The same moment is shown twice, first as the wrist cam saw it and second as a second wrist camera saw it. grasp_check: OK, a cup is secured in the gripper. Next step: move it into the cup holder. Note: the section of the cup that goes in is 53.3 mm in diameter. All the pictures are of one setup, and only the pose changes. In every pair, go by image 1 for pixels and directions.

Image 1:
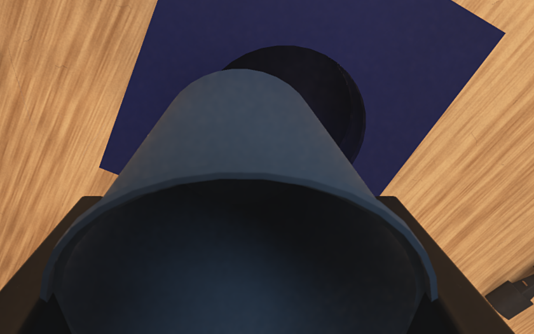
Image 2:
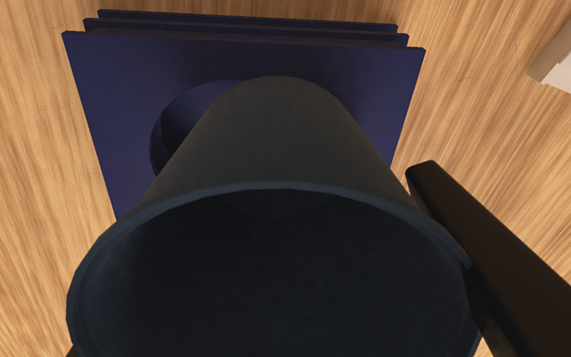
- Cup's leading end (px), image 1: (239, 144)

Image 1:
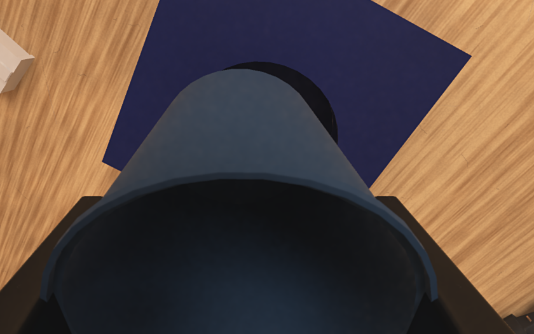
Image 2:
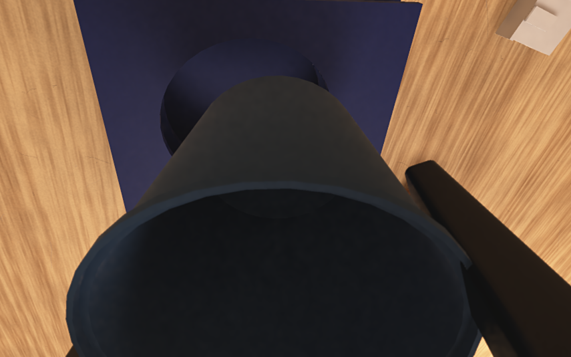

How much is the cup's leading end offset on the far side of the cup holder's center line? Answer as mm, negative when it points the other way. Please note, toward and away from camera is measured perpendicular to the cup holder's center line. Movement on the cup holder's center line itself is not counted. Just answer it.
-3.4
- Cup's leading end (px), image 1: (239, 144)

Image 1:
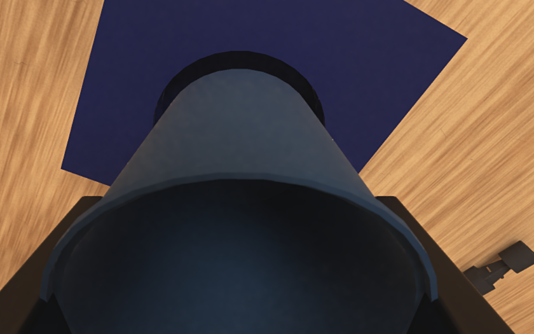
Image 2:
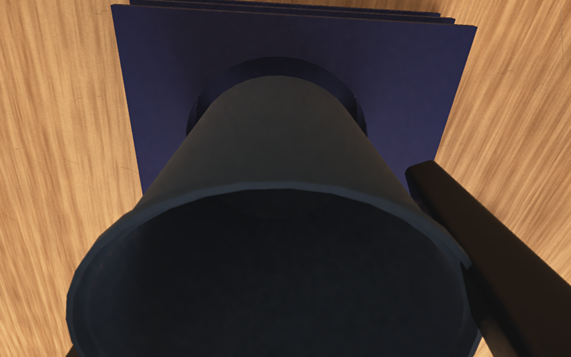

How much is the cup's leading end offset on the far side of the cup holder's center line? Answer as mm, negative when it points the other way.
0.0
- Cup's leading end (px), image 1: (239, 144)

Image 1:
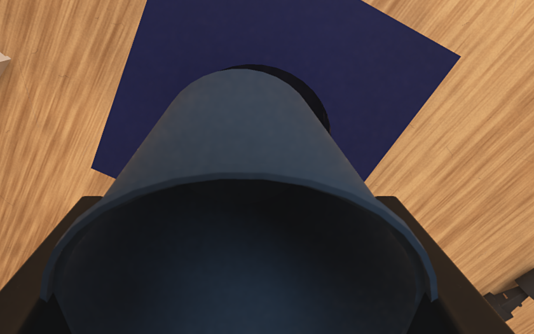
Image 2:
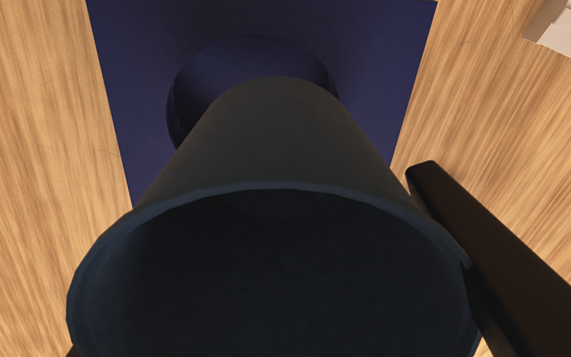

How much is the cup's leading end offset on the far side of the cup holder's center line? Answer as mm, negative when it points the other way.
-5.8
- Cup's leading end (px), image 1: (239, 144)

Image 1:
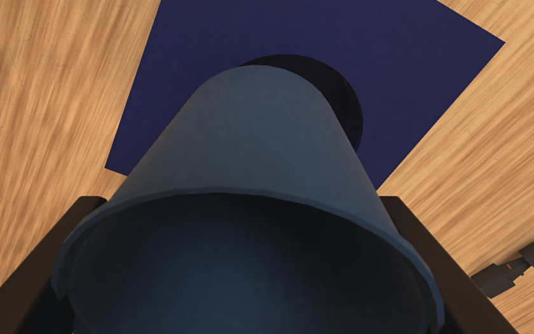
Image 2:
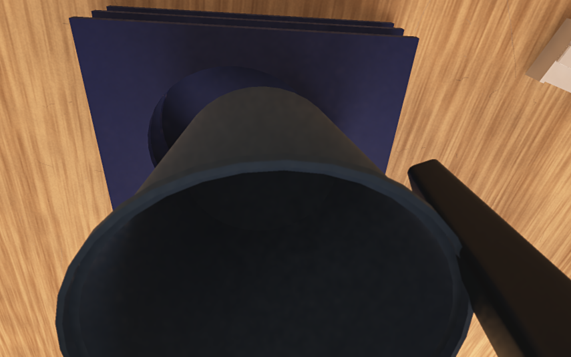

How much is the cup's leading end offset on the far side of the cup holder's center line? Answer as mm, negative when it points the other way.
-5.1
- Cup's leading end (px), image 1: (257, 140)
